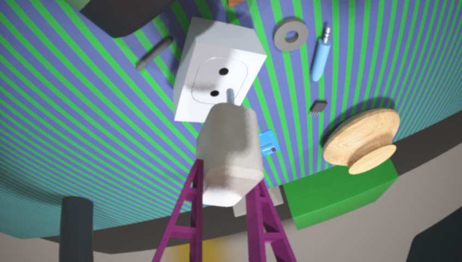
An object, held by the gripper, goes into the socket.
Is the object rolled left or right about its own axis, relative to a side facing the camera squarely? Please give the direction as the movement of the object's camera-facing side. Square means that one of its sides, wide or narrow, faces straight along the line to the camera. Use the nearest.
right
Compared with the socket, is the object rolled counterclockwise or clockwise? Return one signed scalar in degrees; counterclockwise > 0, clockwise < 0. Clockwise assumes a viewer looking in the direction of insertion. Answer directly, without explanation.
-2
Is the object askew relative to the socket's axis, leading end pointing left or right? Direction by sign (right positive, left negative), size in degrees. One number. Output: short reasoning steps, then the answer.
Leading end at [224, 101]
50 mm back along its center line: [225, 179]
If it were straight, that would be at [242, 179]
The difference has a component of 15.7 px left
At about 2.14 px/mm, that's 15.7 / 2.14 = 7.3 mm
Its rear end leans asin(7.3 / 50) = 8° that way, so its leading end points right
Answer: 8
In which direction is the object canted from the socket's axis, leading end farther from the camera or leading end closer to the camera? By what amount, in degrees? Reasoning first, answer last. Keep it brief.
If it were straight, the object would be seen about 49° from end-on
It's seen about 45° from end-on
Its rear end leans 49 - 45 = 4° closer to the camera, so its leading end points farther from the camera
Answer: farther, 4°
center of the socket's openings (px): [219, 83]
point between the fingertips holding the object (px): [225, 169]
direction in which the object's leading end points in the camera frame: [-0.03, -0.79, 0.62]
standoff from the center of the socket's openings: 15.9 mm
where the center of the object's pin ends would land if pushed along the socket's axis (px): [219, 83]
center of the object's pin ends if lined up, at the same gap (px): [223, 101]
